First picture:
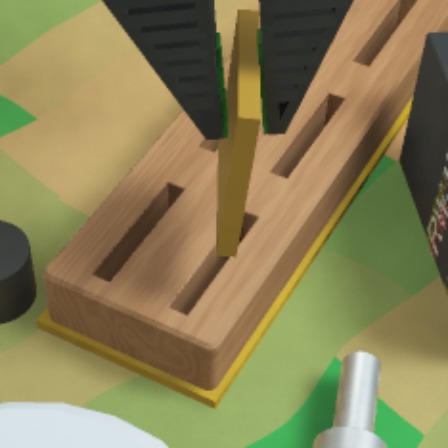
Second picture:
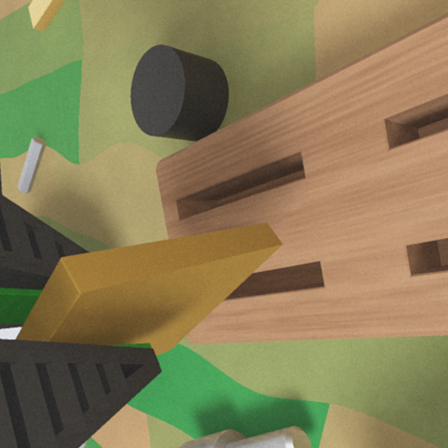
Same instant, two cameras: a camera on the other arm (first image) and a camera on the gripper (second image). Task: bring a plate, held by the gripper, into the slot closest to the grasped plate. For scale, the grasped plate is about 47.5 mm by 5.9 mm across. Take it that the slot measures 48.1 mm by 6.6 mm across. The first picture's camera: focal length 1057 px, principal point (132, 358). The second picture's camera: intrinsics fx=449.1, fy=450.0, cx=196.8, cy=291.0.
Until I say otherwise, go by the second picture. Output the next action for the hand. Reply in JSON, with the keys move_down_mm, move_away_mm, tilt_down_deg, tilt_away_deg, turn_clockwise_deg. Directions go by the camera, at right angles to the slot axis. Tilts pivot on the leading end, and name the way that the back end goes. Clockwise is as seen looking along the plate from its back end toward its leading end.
{"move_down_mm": -0.3, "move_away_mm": 6.0, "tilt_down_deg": -4, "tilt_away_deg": 2, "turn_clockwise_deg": 27}
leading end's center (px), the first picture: (226, 200)
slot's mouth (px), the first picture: (215, 260)
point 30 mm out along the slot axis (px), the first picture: (218, 190)
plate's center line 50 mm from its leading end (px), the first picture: (248, 62)
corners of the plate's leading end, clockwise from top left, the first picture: (218, 148), (236, 149), (236, 257), (215, 256)
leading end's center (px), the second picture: (213, 294)
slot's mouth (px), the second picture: (248, 285)
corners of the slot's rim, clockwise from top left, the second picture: (190, 284), (319, 261), (323, 286), (193, 303)
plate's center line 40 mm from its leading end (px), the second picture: (74, 339)
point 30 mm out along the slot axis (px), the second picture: (170, 301)
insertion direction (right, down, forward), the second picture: [0.71, -0.14, 0.69]
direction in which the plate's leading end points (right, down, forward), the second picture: [0.66, -0.20, 0.72]
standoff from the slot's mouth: 21 mm
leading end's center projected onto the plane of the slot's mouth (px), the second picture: (264, 283)
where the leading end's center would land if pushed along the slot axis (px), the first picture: (224, 248)
